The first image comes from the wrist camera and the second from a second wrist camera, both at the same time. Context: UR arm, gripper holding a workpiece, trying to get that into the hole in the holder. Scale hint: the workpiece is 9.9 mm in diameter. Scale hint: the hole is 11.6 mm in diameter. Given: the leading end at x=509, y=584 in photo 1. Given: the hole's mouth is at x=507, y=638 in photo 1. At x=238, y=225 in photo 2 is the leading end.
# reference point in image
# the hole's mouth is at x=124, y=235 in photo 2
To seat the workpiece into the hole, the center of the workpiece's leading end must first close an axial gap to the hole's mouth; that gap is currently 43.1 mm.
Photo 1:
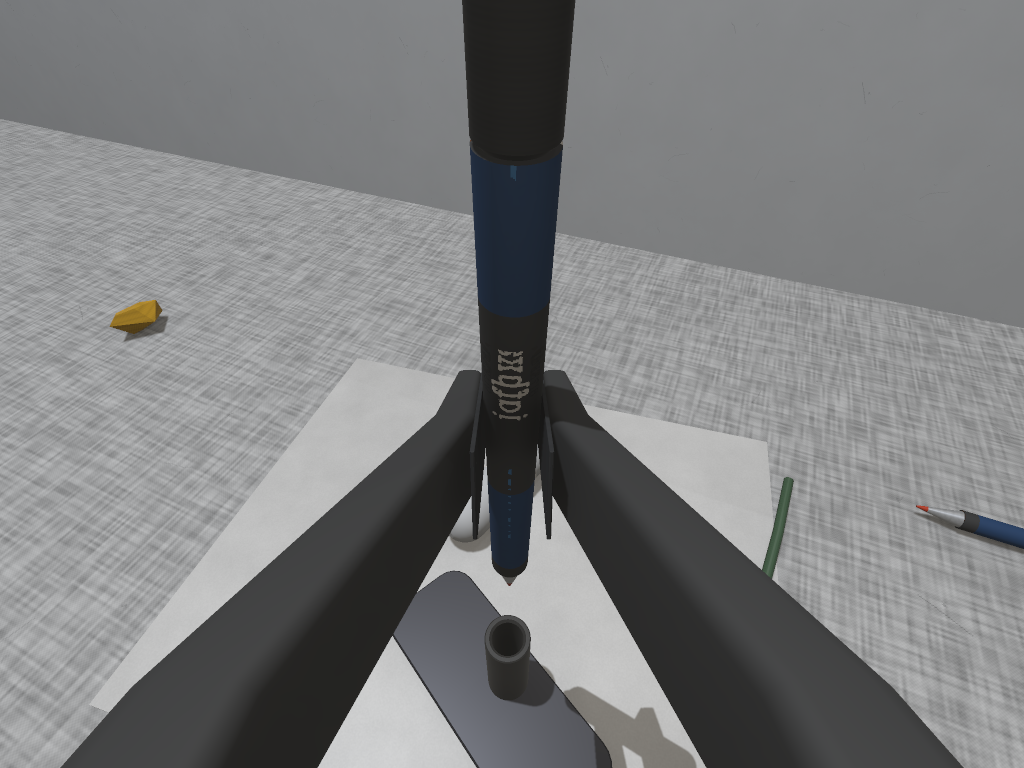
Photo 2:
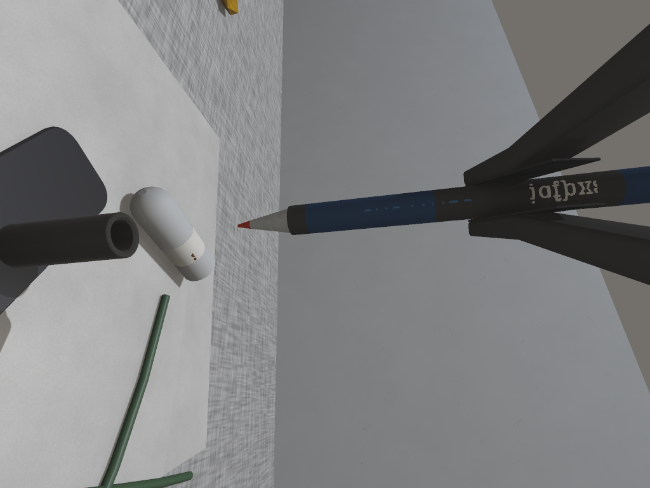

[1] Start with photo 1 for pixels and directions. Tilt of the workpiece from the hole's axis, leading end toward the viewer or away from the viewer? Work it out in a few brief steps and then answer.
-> If it were straight, the workpiece would be seen about 25° from end-on
It's seen about 19° from end-on
Its rear end leans 25 - 19 = 6° toward the viewer, so its leading end points away from the viewer
=> Away
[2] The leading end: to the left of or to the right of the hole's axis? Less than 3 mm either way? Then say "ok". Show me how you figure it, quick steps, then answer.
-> Leading end at x=509, y=584, hole at x=507, y=638
Gap along the axis ≈ 43.1 mm
Pushed straight in, it lands at x=509, y=639
Its miss has a component of 2.2 px to the right
Scale that way ≈ 2.78 px/mm
Offset = 2.2 / 2.78 = 0.8 mm
=> ok
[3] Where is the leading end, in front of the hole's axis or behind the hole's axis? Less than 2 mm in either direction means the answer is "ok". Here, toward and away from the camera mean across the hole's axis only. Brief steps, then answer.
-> Photo 1: leading end at x=509, y=584, hole at x=507, y=638
Photo 2: leading end at x=238, y=225, hole at x=124, y=235
Let g be the gap along the axis, d the offset away from photo 1's camera, and s the offset to the right in photo 1
s ≈ 0.8 mm
In photo 1 it looks 14.6 mm out along the axis: 0.35 g + 0.94 d - 0.01 s = 14.6
In photo 2 it looks 34.1 mm out along the axis: 0.8 g + 0.6 d - 0.05 s = 34.1
Solving: g = 43.0 mm, d = -0.5 mm
=> ok
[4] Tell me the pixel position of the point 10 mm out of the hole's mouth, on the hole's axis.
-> x=507, y=626
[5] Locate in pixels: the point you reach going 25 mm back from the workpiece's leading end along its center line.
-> x=509, y=551
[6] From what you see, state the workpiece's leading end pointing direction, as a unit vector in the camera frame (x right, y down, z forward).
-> [-0.01, 0.65, 0.76]
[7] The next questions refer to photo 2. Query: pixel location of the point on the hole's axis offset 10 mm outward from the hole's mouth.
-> x=150, y=232
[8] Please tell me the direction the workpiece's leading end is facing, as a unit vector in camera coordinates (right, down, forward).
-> [-0.97, 0.08, 0.21]
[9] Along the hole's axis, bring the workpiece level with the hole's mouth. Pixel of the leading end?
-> x=123, y=237
